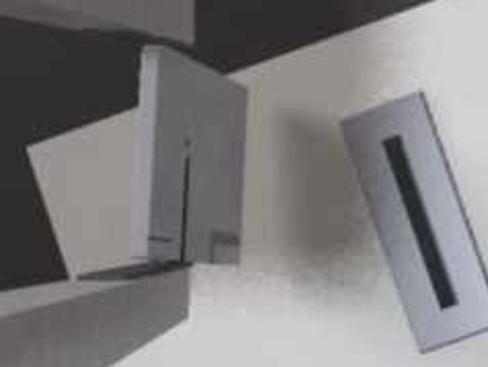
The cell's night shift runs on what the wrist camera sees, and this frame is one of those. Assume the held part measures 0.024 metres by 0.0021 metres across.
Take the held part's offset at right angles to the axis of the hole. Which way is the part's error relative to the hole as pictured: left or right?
Left

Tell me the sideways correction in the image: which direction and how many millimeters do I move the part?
Right, 24.4 mm

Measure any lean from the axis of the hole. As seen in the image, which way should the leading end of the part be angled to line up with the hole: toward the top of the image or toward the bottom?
top

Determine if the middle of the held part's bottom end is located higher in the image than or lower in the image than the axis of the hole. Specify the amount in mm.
6.2 mm higher

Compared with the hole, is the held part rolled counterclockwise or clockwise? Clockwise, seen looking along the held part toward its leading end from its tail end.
clockwise

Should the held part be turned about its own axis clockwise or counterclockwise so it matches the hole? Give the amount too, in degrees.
20° counterclockwise
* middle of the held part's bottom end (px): (236, 175)
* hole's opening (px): (420, 221)
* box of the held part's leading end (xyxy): [224, 87, 248, 265]
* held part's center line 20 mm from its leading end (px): (183, 160)
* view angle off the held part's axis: 18°

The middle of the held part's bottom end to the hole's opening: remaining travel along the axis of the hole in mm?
Unclear from nearly end-on: roughly 0 to 13 mm. A side view would settle it.
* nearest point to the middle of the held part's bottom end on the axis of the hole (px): (416, 222)
